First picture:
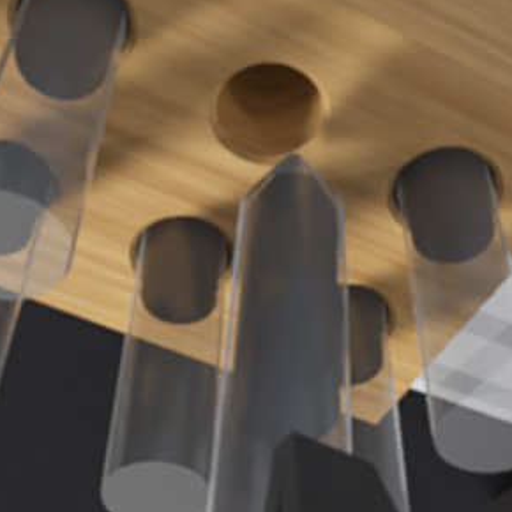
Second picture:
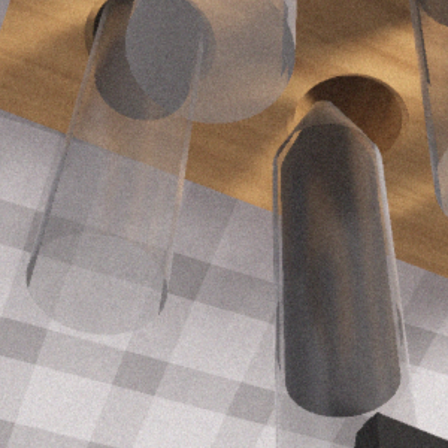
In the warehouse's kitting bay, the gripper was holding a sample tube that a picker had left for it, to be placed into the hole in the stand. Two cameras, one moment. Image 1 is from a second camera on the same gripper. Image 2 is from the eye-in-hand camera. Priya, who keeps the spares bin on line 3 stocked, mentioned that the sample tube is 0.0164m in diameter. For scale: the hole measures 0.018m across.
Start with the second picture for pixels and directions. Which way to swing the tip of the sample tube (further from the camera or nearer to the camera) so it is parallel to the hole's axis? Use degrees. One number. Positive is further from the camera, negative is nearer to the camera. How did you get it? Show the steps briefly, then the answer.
If it were straight, the sample tube would be seen about 34° from end-on
It's seen about 35° from end-on
Its rear end leans 35 - 34 = 1° further from the camera, so its tip points nearer to the camera
Final answer: 1

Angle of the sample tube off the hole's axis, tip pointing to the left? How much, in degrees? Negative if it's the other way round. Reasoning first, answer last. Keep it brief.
Tip at [323, 111]
50 mm back along its center line: [340, 346]
If it were straight, that would be at [326, 341]
The difference has a component of 14.3 px to the right
At about 8.11 px/mm, that's 14.3 / 8.11 = 1.8 mm
Its rear end leans asin(1.8 / 50) = 2° that way, so its tip points to the left
Final answer: 2

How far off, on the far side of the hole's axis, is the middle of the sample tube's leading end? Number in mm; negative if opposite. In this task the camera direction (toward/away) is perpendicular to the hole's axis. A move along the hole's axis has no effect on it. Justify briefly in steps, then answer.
The second picture: tip at [323, 111], hole at [348, 125]
The first picture: tip at [294, 163], hole at [269, 114]
Let g be the gap along the axis, d the offset away from the second picture's camera, and s the offset to the right in the second picture
s ≈ -4.0 mm
In the second picture it looks -2.4 mm out along the axis: 0.57 g + 0.82 d + 0.02 s = -2.4
In the first picture it looks 7.9 mm out along the axis: 0.52 g - 0.85 d + 0.02 s = 7.9
Solving: g = 5.0 mm, d = -6.3 mm
Final answer: -6.3
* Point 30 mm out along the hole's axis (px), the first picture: [268, 226]
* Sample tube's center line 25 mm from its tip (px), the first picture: [290, 257]
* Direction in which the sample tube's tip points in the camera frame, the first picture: [0.06, -0.66, 0.75]
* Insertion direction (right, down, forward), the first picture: [0.02, -0.67, 0.74]
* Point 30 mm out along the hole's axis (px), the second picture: [353, 245]
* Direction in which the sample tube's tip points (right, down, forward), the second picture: [-0.05, -0.70, 0.71]
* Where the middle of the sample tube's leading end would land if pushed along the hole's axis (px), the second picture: [323, 93]
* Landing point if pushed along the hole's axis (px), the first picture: [294, 146]
